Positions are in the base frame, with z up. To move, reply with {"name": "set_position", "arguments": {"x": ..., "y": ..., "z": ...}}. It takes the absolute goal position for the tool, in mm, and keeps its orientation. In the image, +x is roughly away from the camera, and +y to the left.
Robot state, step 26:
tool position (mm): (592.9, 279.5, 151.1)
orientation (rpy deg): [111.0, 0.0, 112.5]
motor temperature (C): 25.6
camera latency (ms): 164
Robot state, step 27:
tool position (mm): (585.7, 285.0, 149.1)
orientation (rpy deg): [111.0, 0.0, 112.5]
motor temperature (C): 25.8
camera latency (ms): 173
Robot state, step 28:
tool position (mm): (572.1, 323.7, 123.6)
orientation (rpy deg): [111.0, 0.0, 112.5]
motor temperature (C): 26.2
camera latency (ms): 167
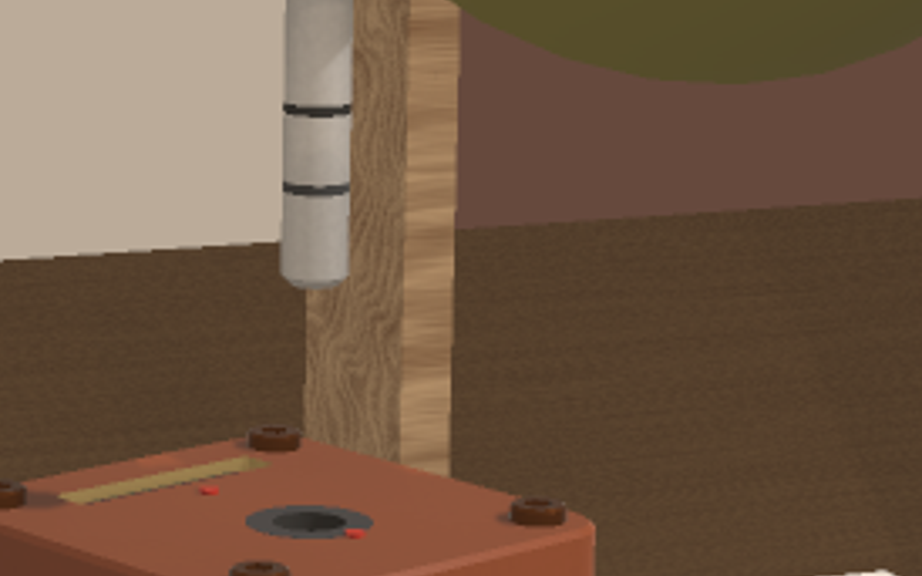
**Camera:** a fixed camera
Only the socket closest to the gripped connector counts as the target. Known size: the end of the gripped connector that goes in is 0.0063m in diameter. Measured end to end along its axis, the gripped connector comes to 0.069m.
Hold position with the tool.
{"name": "set_position", "arguments": {"x": 572.1, "y": 323.7, "z": 123.6}}

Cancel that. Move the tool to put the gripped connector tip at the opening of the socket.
{"name": "set_position", "arguments": {"x": 572.1, "y": 323.8, "z": 100.3}}

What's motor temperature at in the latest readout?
26.2 C

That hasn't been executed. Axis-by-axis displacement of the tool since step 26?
(-20.8, 44.2, -27.5)
